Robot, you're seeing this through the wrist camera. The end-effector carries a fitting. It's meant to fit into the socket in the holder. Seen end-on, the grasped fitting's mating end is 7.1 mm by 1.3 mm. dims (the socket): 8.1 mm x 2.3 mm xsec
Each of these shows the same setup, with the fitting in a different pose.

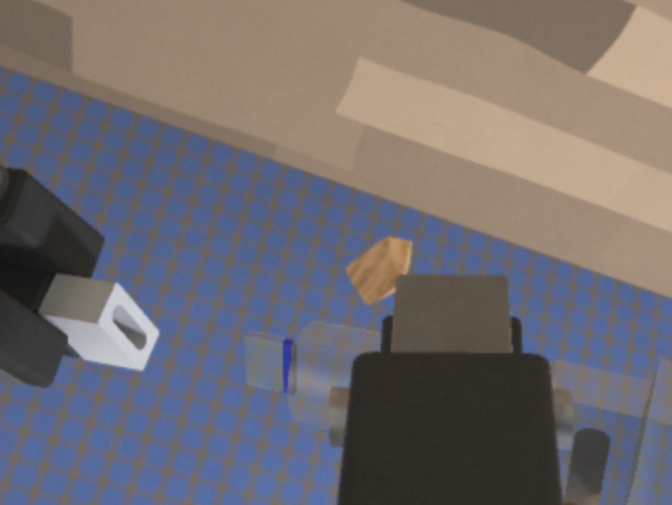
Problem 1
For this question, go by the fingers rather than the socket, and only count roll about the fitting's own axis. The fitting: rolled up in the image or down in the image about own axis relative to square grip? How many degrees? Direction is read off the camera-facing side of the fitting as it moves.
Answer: 14 deg up
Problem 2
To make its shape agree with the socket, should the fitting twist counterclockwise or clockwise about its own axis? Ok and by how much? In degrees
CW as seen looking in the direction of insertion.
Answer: 31 deg counterclockwise
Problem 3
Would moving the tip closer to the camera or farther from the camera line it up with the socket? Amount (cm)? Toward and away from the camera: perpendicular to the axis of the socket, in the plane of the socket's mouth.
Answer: 0.10 cm closer
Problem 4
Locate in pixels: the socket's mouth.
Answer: [129, 327]
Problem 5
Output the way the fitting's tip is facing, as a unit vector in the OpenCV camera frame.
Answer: [-0.96, -0.23, 0.19]
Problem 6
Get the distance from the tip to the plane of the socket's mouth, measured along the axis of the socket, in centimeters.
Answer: 1.50

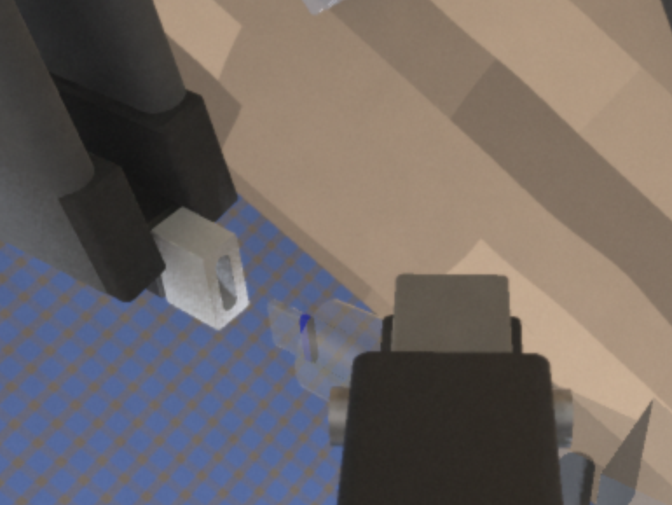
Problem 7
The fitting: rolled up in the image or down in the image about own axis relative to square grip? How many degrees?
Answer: 0 deg
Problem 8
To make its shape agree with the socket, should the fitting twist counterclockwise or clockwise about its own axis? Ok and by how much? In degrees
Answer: 0 deg
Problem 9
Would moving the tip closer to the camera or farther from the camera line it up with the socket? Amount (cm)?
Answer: 0.33 cm closer
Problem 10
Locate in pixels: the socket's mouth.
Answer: [226, 283]
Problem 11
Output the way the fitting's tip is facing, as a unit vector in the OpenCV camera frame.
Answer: [-0.85, -0.41, 0.33]
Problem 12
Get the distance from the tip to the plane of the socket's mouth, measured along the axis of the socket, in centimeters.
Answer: 0.59

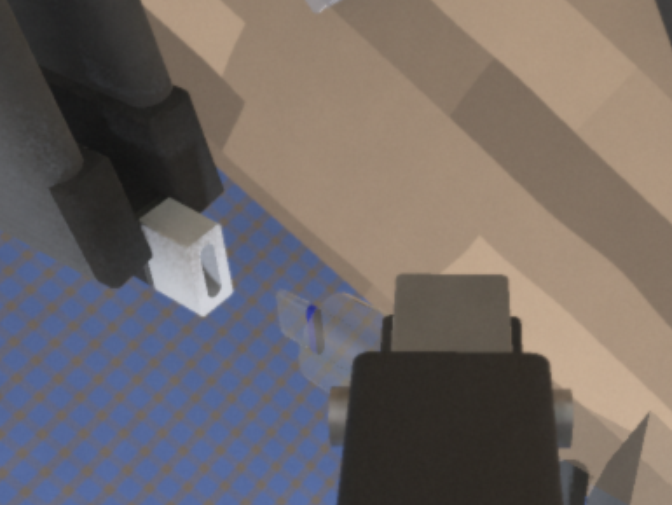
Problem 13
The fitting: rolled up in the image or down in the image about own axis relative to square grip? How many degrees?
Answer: 0 deg
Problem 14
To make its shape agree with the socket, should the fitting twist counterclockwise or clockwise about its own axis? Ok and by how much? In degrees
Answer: 0 deg
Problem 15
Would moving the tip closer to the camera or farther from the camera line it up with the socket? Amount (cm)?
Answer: 0.00 cm
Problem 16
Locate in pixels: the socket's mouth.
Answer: [211, 271]
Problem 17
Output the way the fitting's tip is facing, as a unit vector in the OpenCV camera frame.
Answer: [-0.81, -0.46, 0.36]
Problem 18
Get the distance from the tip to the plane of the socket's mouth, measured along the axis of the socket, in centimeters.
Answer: 1.12

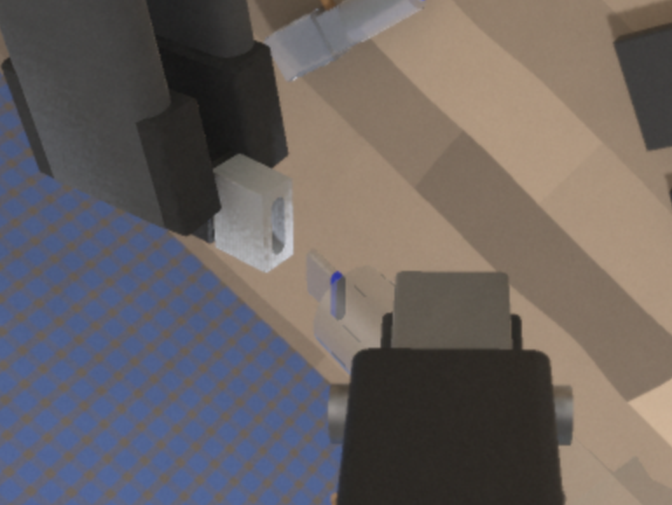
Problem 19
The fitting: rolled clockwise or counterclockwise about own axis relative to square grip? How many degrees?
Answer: 1 deg clockwise
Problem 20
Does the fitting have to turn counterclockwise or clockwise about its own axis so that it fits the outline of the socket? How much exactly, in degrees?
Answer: 7 deg clockwise
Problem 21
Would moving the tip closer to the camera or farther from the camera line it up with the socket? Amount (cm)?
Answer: 0.31 cm farther
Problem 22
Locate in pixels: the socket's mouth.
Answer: [278, 226]
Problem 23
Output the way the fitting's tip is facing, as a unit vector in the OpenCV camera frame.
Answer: [-0.66, -0.64, 0.38]
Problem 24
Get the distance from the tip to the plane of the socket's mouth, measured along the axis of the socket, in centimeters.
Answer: 0.84

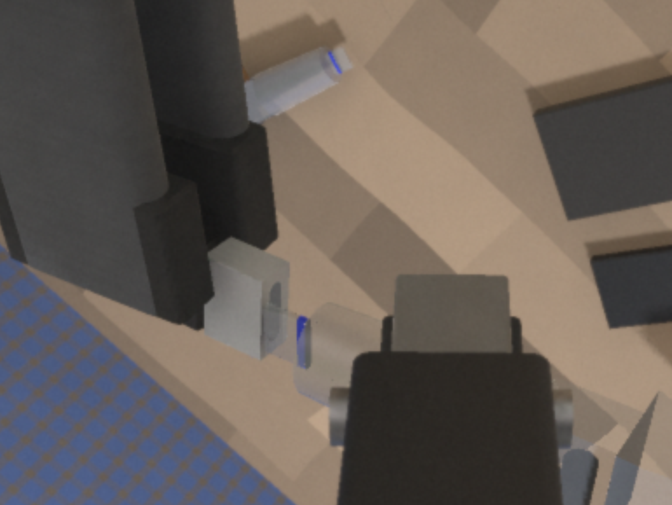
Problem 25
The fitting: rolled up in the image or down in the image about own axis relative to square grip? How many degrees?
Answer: 8 deg up
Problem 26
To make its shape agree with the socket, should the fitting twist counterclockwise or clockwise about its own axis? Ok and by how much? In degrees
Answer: 4 deg clockwise
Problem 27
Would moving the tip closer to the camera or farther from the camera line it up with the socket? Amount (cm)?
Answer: 0.07 cm farther
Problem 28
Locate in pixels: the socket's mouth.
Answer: [274, 311]
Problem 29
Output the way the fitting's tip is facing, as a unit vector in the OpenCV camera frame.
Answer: [-0.88, -0.38, 0.30]
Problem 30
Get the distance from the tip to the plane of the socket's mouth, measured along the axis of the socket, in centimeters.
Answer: 0.02

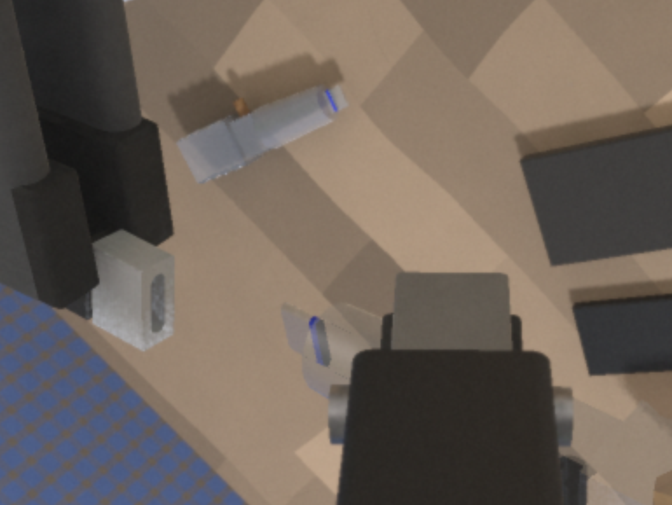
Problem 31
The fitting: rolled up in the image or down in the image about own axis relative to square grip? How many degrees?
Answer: 0 deg
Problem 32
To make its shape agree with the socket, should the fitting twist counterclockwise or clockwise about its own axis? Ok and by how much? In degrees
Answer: 14 deg clockwise
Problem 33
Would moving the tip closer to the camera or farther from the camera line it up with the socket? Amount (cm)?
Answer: 0.49 cm closer
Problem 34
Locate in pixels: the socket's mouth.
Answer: [158, 303]
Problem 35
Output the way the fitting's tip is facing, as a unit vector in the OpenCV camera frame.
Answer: [-0.79, -0.42, 0.45]
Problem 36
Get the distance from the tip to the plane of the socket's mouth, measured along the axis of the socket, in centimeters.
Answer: 1.39
